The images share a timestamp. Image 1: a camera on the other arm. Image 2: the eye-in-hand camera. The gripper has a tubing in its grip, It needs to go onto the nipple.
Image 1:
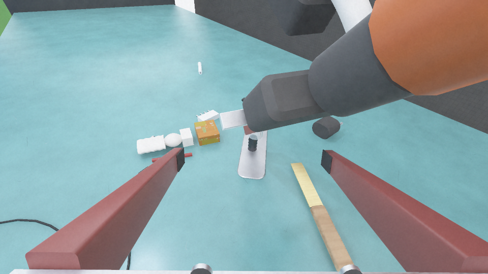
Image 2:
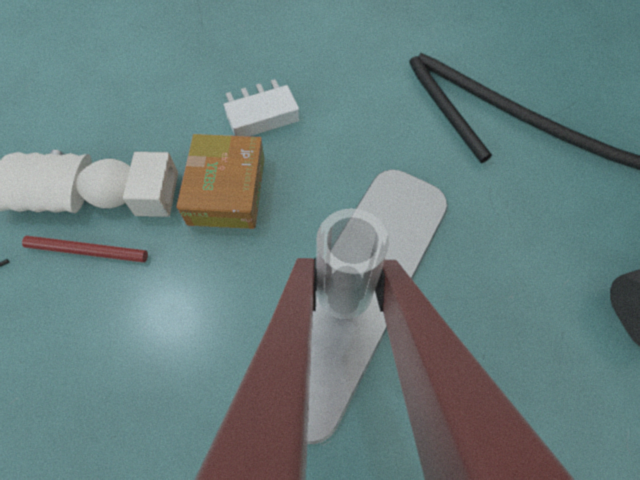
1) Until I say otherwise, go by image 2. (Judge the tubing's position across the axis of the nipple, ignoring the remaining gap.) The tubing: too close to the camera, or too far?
Too close
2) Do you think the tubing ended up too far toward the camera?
Yes
